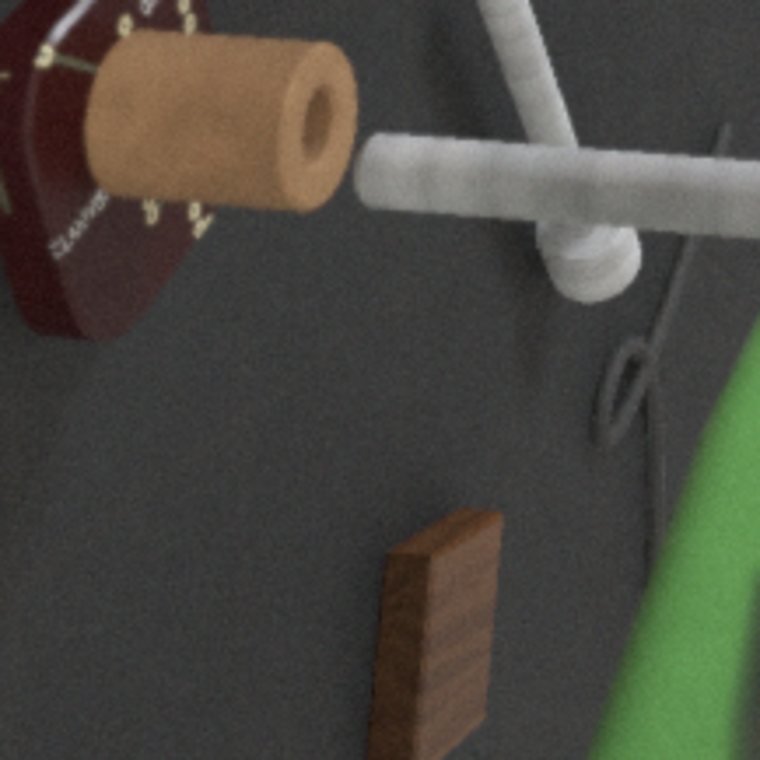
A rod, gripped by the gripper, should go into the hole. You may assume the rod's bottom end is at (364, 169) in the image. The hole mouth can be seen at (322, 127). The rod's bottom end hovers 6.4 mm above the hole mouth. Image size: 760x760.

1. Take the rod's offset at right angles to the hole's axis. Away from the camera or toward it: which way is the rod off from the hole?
toward
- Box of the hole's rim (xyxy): [305, 90, 338, 164]
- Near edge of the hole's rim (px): (306, 125)
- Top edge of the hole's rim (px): (327, 90)
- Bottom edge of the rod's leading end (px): (360, 195)
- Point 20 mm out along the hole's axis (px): (550, 144)
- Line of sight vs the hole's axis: 66 degrees
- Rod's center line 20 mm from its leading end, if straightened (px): (602, 187)
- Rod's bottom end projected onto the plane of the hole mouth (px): (289, 163)
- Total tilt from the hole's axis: 0 degrees
